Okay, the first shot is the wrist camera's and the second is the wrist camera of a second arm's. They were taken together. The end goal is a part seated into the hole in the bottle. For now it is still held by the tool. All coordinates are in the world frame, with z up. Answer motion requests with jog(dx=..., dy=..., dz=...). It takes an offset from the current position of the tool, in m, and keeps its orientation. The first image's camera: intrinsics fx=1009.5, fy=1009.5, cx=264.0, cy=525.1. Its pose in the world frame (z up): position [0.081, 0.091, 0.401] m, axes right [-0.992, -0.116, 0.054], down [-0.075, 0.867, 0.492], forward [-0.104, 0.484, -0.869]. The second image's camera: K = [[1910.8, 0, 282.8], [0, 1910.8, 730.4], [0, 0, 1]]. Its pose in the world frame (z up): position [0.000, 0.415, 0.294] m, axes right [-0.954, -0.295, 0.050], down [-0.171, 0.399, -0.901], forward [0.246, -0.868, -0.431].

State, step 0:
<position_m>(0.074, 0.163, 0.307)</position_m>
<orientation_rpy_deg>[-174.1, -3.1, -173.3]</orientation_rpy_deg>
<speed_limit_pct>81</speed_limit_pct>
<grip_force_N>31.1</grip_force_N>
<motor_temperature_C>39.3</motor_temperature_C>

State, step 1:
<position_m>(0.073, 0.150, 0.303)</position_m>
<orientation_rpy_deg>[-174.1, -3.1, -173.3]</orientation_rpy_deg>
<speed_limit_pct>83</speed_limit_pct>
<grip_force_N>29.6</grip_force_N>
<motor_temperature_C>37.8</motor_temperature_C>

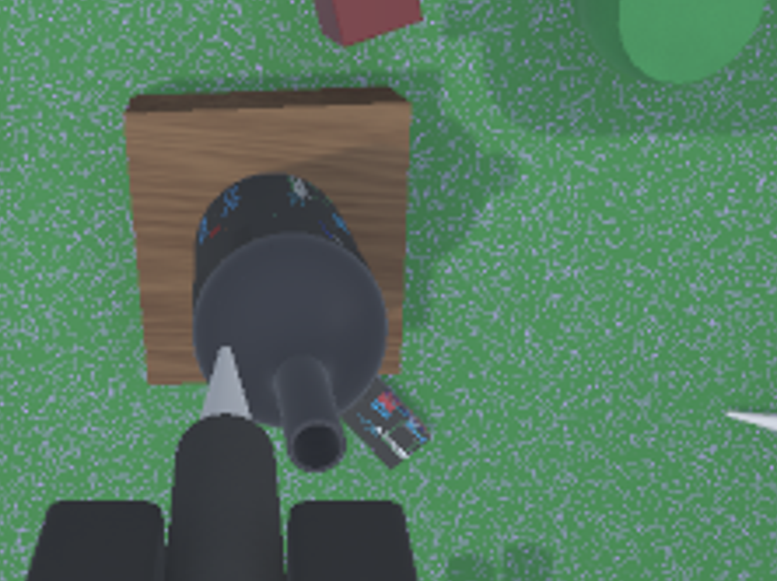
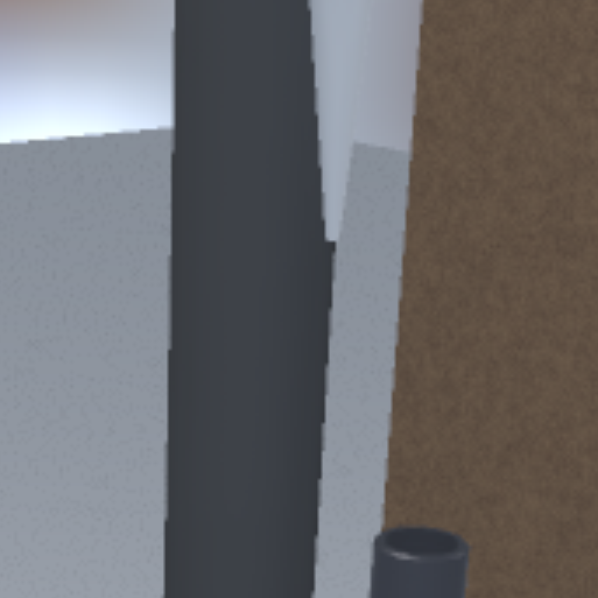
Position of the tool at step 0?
(0.074, 0.163, 0.307)
